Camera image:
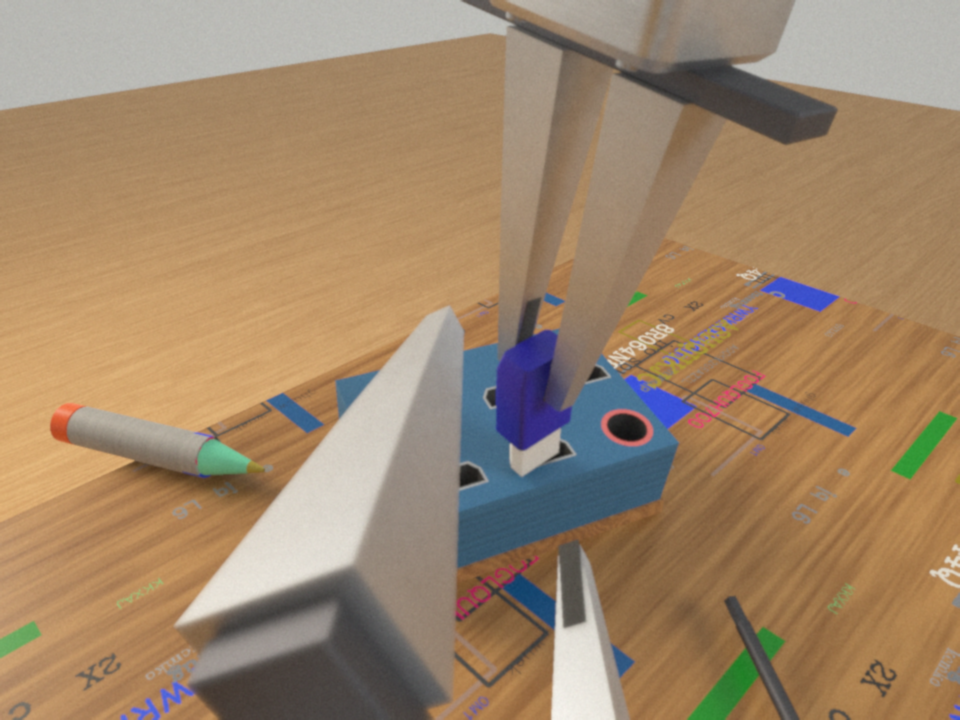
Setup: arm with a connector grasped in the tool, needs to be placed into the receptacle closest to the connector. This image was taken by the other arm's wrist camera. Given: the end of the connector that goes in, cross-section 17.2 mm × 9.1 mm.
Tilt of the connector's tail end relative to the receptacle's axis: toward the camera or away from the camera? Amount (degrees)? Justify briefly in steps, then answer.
Tip at (531, 457)
30 mm back along its center line: (535, 395)
If it were straight, that would be at (541, 393)
The difference has a component of 2.5 px toward the camera
At about 2.08 px/mm, that's 2.5 / 2.08 = 1.2 mm
Its tail end leans asin(1.2 / 30) = 2° that way, so its tip points away from the camera
So: Toward, 2 degrees
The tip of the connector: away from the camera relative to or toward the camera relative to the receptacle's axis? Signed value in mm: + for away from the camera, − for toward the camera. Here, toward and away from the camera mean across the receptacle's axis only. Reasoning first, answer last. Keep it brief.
Tip at (531, 457), receptacle at (545, 451)
Gap along the axis ≈ 1.9 mm
Pushed straight in, it lands at (530, 460)
Its miss has a component of 11.7 px toward the camera
Scale that way ≈ 2.08 px/mm
Offset = 11.7 / 2.08 = 5.6 mm
So: -5.6
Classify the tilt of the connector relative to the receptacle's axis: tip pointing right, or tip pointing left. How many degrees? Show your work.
Tip at (531, 457)
30 mm back along its center line: (535, 395)
If it were straight, that would be at (541, 393)
The difference has a component of 5.4 px left
At about 3.13 px/mm, that's 5.4 / 3.13 = 1.7 mm
Its tail end leans asin(1.7 / 30) = 3° that way, so its tip points right
So: Right, 3 degrees
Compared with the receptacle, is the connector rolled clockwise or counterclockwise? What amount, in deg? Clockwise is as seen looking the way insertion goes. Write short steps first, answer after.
Across its tip, its midline runs from (522, 449) to (540, 464)
Matched to the receptacle, that would run from (525, 448) to (537, 466)
So it's rolled about 16° counterclockwise
So: Counterclockwise, 16 degrees
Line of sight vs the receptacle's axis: 44 degrees
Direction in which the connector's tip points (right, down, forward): [0.01, 0.74, 0.67]
